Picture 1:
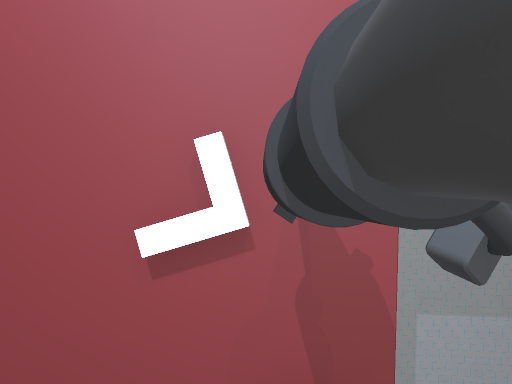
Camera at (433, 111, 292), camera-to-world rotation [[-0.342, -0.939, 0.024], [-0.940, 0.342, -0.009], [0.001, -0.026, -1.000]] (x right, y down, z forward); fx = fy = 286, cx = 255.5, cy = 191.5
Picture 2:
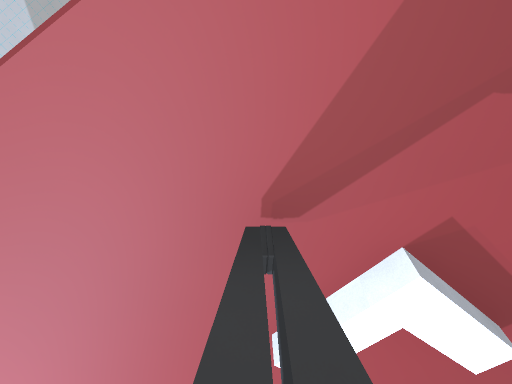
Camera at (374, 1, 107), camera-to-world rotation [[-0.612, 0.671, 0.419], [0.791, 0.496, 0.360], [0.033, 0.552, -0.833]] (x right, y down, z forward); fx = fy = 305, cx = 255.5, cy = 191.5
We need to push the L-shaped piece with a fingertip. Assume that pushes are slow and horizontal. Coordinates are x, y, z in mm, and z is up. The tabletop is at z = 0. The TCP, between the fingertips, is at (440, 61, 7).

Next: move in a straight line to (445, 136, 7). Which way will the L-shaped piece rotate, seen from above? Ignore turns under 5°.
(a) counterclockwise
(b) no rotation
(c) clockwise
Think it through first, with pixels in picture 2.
The push goes from (264, 233) to (368, 303).
In picture 2, it goes mostly right.
The center of mass is at (399, 323). Projected to the push's height, it's at (397, 319).
The push's line passes through the center of mass.
Pushing right, through the center of mass, slides it with almost no turn.
Answer: b
